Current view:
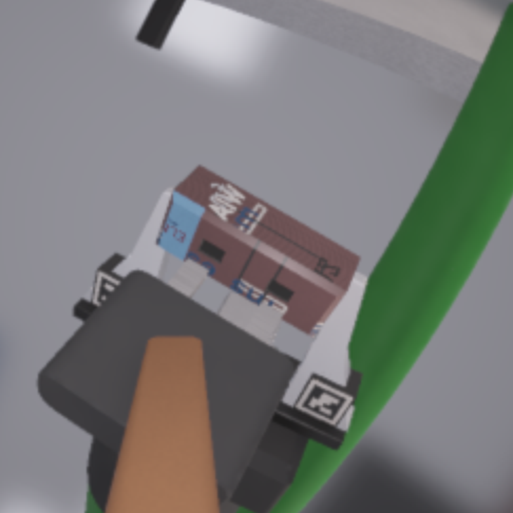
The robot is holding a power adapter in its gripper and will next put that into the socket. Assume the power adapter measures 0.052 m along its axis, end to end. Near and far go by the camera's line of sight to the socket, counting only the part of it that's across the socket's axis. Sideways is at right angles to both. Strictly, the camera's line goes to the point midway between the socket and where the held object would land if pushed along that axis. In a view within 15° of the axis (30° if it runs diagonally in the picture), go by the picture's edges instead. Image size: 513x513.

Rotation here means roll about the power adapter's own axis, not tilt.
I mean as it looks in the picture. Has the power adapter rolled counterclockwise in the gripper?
no

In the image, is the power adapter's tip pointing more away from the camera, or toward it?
away
